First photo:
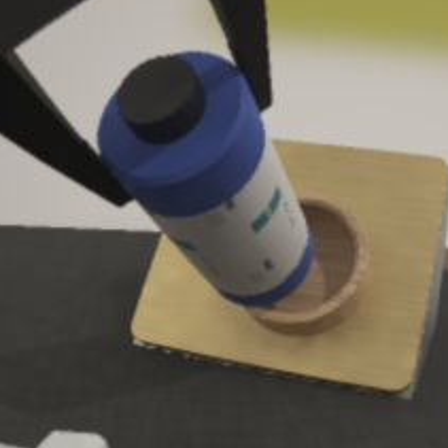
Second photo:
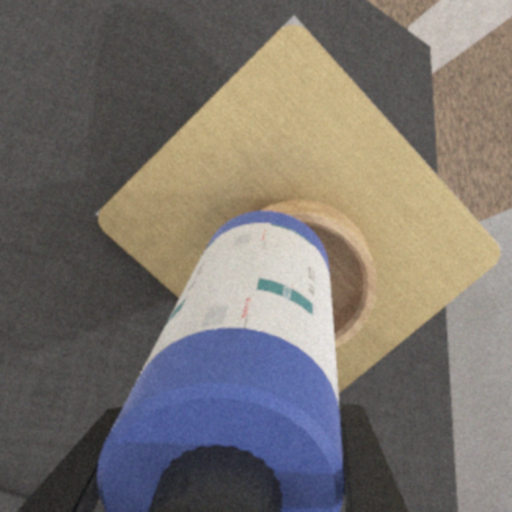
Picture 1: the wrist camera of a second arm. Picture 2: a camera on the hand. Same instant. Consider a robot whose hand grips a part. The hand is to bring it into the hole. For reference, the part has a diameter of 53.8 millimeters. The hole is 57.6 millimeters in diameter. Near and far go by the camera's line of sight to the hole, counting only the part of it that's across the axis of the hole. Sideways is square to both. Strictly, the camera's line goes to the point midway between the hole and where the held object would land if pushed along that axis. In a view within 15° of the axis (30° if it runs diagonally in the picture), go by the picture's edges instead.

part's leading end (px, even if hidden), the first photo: (259, 255)
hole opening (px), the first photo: (294, 254)
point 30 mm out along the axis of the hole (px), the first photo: (280, 225)
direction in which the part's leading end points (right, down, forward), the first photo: [0.10, 0.41, 0.91]
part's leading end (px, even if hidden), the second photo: (266, 268)
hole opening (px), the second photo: (298, 288)
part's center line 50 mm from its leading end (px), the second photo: (253, 329)
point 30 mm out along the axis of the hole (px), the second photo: (298, 321)
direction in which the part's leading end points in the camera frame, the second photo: [-0.01, -0.29, 0.96]
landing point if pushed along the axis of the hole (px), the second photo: (266, 267)
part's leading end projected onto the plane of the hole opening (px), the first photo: (259, 255)
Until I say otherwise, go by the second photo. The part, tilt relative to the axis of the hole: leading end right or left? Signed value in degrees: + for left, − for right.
-0.9
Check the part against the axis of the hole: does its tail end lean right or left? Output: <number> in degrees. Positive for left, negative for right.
0.9
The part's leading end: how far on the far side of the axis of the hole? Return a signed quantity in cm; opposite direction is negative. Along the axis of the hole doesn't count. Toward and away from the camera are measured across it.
-0.84
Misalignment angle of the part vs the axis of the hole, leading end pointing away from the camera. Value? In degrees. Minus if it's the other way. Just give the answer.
-1.5
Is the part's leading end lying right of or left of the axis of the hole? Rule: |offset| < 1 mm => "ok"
left
